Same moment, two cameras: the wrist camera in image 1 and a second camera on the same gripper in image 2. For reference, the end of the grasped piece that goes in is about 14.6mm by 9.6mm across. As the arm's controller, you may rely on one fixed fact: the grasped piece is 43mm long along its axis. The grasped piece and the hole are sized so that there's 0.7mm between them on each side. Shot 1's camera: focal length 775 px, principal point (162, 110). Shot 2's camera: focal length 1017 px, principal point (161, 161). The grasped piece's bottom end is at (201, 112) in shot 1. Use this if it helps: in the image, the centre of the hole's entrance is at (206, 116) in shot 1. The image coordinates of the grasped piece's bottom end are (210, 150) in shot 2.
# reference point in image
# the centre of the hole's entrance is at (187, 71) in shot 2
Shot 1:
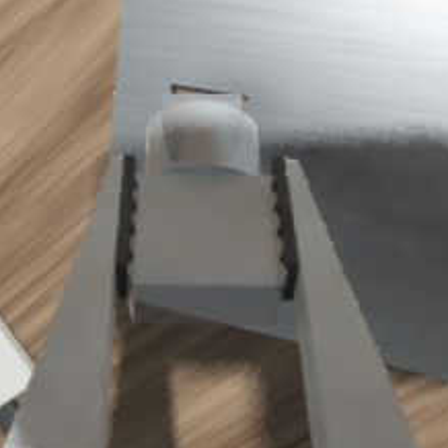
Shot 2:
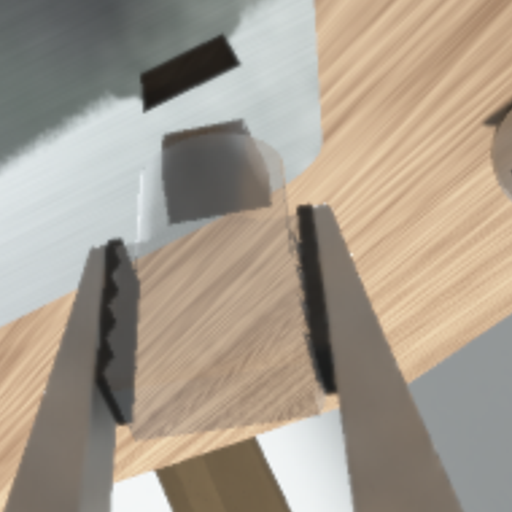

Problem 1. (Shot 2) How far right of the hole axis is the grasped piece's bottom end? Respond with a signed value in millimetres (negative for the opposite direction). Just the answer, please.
-2.4
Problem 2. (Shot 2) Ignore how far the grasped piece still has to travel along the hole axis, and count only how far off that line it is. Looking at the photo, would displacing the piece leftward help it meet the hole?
No
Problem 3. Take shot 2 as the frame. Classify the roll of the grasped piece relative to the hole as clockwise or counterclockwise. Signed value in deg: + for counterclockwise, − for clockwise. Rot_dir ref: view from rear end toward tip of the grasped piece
0
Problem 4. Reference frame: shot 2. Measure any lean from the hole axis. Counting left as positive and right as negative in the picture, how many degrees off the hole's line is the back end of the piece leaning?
16°
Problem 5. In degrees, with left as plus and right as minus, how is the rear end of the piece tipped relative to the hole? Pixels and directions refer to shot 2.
+16°
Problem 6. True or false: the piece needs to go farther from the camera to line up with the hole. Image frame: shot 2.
False
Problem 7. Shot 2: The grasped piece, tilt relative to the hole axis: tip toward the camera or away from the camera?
away
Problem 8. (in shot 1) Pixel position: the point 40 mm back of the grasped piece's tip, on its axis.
(205, 286)
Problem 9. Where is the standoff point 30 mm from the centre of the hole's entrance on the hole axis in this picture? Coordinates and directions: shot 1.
(154, 151)
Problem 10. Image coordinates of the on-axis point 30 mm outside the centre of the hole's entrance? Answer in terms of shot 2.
(283, 249)
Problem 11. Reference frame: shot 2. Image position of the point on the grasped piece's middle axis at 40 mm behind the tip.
(216, 379)
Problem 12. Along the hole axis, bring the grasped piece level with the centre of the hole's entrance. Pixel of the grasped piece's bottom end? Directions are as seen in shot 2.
(177, 88)
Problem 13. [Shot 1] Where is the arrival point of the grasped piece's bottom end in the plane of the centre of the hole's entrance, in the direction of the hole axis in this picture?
(217, 102)
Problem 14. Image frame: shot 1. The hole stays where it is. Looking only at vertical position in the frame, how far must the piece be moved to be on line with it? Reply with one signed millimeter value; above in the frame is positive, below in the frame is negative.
-3.1 mm
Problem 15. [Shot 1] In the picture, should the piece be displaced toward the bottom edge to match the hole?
Yes
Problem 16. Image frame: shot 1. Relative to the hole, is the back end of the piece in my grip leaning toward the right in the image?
Yes
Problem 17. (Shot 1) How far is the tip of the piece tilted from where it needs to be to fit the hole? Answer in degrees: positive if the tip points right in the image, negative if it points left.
-16°
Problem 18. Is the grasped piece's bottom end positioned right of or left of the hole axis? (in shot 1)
right
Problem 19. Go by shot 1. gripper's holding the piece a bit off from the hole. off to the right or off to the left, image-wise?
to the right
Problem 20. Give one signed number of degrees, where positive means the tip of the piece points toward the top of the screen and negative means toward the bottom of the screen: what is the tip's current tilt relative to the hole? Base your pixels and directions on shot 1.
29
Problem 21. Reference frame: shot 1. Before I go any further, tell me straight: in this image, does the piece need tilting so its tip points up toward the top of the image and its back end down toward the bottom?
No
